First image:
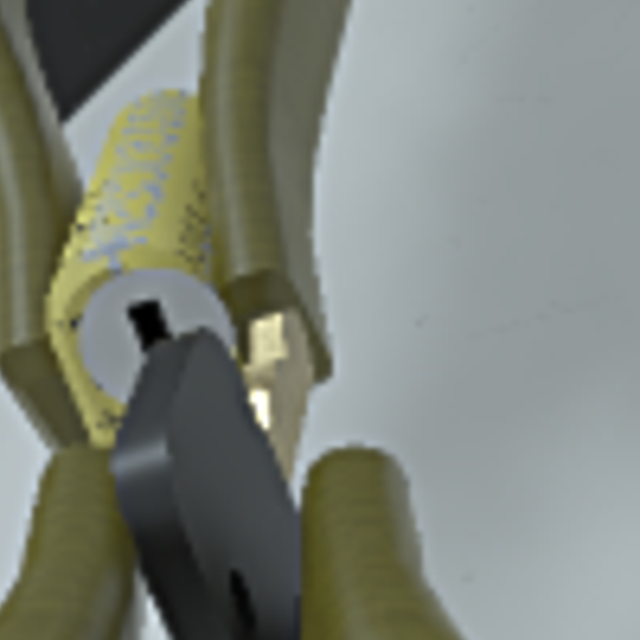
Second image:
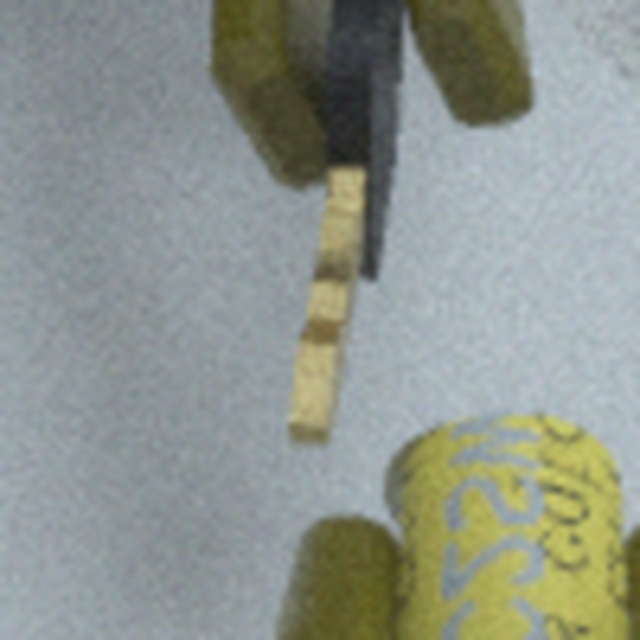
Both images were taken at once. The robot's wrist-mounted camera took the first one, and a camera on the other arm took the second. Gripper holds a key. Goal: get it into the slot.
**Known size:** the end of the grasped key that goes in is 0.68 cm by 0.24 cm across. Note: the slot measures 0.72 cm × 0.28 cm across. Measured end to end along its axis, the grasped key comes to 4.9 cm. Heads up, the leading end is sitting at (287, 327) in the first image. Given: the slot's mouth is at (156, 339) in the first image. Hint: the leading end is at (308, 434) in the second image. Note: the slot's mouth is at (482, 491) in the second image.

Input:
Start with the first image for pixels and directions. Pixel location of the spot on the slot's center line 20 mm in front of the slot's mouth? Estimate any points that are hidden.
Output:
(131, 450)
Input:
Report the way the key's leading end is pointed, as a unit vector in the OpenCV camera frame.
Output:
[0.11, -0.30, 0.95]
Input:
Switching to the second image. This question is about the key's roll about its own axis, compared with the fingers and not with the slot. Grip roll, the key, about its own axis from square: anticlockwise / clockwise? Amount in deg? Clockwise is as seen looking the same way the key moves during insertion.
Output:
anticlockwise, 22°
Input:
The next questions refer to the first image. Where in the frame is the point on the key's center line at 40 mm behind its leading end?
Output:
(224, 577)
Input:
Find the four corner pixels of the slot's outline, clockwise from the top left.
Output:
(124, 306), (157, 296), (187, 373), (155, 382)
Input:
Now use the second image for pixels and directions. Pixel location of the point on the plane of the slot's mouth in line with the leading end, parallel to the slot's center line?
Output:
(302, 493)
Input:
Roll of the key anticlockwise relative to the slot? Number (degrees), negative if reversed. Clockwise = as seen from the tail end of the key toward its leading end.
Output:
2
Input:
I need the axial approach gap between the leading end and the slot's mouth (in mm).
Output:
5 mm
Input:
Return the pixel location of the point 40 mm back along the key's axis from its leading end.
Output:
(370, 64)
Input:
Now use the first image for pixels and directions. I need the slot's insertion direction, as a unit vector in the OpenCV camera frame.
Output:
[0.05, -0.31, 0.95]
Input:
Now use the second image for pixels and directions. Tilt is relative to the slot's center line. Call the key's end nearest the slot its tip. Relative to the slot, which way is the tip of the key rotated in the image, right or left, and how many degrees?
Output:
Left, 3 degrees
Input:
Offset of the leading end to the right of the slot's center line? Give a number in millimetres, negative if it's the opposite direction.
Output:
-11
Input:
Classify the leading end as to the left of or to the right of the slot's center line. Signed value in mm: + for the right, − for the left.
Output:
-11
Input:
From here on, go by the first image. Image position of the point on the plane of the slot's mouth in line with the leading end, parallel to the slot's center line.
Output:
(289, 301)
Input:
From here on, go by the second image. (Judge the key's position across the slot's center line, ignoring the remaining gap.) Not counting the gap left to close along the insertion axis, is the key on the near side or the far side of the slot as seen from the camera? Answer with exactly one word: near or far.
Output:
far
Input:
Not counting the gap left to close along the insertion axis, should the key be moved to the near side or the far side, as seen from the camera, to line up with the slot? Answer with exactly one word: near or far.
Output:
near
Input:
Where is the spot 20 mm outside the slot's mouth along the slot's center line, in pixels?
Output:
(485, 284)
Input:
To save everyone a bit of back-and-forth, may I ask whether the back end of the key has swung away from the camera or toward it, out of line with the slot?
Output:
Toward
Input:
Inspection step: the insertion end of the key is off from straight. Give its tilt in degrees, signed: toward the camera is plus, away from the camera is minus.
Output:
-2°
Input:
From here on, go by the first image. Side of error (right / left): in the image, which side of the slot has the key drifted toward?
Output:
Right
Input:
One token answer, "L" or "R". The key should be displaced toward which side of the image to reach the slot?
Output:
L
